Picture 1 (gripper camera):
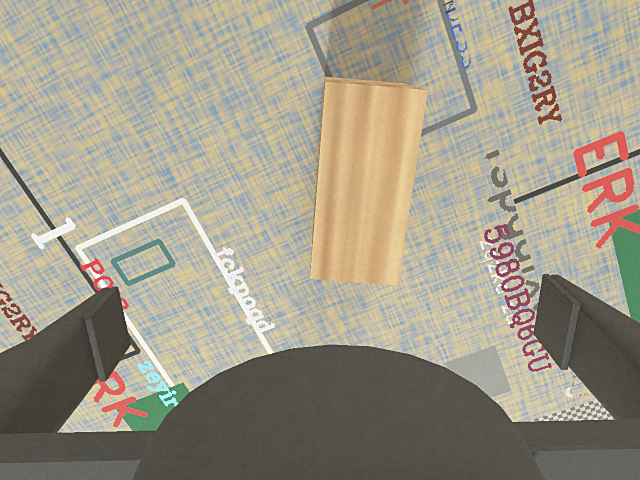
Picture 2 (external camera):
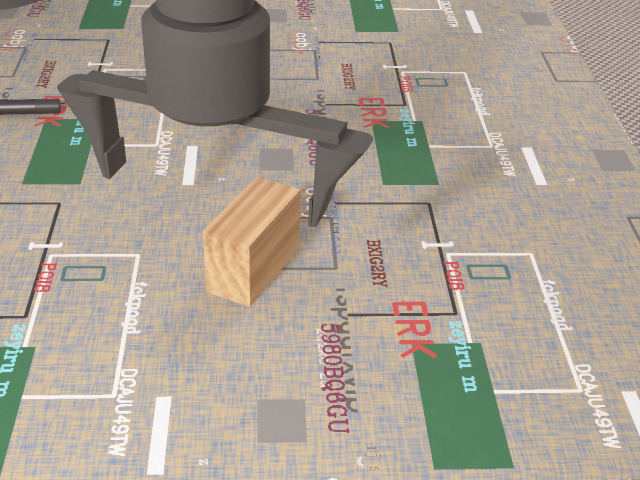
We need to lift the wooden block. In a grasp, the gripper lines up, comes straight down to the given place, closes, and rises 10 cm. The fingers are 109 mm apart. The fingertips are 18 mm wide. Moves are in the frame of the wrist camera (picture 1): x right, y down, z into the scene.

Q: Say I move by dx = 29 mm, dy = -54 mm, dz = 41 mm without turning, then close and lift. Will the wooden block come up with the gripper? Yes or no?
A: Yes

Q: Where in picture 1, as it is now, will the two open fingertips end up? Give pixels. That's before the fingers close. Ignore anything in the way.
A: [254, 146] and [562, 135]

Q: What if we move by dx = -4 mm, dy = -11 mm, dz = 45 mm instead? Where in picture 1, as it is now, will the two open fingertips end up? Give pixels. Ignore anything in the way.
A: [166, 266] and [465, 257]

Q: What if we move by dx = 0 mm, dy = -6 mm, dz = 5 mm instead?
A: [133, 289] and [528, 278]

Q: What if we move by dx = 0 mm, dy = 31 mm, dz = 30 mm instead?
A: [163, 393] and [493, 385]
